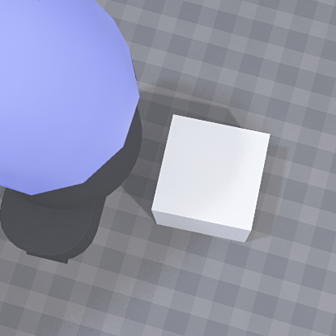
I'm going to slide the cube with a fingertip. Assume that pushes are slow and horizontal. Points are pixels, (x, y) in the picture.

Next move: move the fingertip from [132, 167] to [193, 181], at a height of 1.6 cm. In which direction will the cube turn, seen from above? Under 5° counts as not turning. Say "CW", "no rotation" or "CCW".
no rotation
